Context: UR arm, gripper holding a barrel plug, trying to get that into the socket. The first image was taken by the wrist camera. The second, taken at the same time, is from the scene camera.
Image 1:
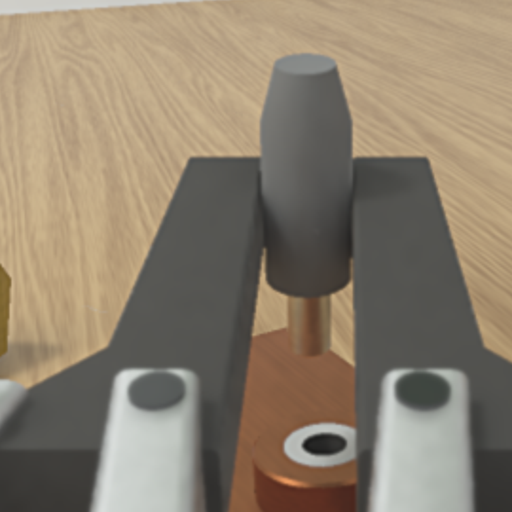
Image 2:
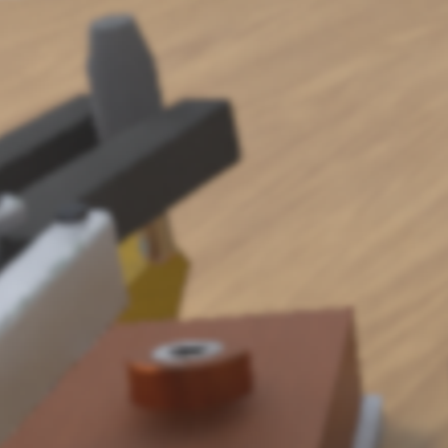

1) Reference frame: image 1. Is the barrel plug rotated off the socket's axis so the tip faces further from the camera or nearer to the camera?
Further

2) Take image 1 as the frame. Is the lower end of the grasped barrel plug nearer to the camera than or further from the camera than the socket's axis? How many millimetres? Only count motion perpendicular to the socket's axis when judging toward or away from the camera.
Nearer, 2.4 mm

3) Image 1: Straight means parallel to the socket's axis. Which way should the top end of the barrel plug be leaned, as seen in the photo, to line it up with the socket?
Left

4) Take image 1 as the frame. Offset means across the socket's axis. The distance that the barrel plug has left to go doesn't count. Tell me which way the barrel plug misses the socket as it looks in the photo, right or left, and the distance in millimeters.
Left, 1.3 millimeters

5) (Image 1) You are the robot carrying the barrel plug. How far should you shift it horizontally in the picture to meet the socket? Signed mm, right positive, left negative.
+1.3 mm

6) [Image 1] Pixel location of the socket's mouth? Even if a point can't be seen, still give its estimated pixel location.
(324, 444)

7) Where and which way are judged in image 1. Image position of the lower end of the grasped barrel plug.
(309, 349)

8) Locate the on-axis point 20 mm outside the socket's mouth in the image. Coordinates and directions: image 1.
(318, 306)

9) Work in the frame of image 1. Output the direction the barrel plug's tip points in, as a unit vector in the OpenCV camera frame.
[0.00, 0.90, 0.44]

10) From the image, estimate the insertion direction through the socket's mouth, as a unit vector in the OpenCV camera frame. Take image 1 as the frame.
[0.04, 0.96, 0.29]

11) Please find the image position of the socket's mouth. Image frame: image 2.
(187, 350)

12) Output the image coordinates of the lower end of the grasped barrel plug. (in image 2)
(159, 258)

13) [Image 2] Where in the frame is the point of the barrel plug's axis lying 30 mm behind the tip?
(122, 73)

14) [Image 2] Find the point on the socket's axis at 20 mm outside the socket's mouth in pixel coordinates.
(171, 224)

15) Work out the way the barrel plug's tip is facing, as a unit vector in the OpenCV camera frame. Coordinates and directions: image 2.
[0.21, 0.94, 0.25]

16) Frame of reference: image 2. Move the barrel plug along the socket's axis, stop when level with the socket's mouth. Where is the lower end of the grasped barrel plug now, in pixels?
(171, 354)

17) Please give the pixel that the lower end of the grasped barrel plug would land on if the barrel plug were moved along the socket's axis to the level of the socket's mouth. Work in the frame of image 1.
(315, 454)
